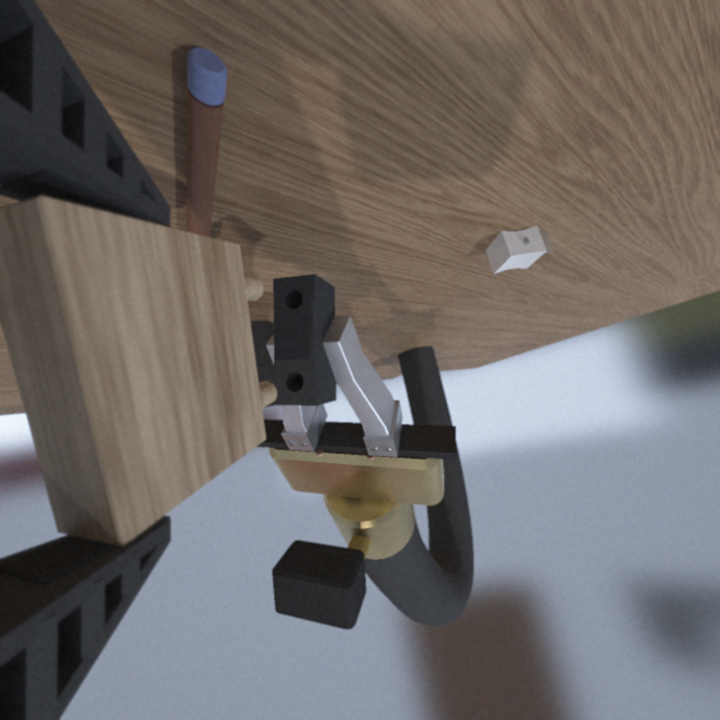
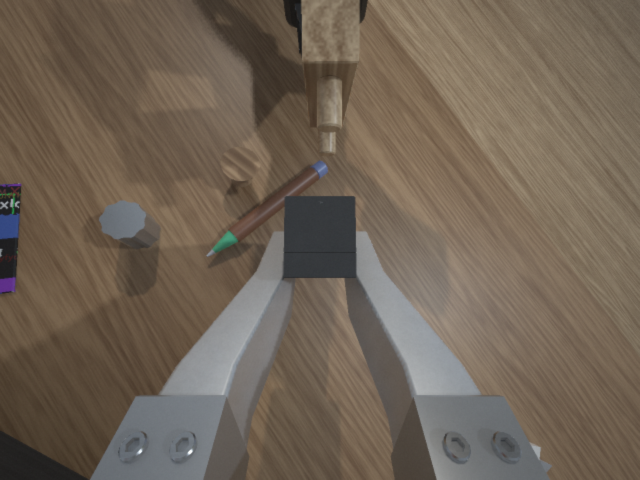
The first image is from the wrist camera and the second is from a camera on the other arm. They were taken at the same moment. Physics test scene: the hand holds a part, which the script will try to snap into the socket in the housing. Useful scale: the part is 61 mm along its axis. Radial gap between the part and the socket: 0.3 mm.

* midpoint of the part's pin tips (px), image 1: (261, 341)
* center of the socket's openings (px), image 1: (294, 340)
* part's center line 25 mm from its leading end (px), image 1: (207, 353)
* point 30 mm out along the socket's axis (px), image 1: (251, 333)
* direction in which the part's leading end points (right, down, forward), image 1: [0.29, -0.19, 0.94]
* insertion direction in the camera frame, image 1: [0.29, 0.02, 0.96]
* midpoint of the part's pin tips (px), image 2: (327, 144)
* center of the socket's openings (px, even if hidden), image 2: (319, 216)
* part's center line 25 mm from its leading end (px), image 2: (327, 79)
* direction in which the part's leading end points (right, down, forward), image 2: [0.01, 1.00, 0.08]
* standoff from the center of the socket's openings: 29.2 mm
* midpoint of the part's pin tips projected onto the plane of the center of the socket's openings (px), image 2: (328, 214)
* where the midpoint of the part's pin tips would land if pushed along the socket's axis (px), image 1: (300, 346)

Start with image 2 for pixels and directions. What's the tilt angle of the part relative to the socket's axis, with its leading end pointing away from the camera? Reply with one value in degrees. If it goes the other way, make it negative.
12

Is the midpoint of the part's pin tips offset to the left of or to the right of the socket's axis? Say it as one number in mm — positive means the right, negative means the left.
3.3

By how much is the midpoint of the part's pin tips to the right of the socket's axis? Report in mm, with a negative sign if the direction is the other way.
3.3

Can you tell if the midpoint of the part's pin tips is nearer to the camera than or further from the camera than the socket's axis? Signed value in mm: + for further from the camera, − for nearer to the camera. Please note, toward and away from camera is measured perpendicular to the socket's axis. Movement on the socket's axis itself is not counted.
-2.7

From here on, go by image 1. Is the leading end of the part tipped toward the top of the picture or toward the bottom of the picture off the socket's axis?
up

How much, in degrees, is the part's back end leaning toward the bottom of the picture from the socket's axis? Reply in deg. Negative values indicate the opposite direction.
12
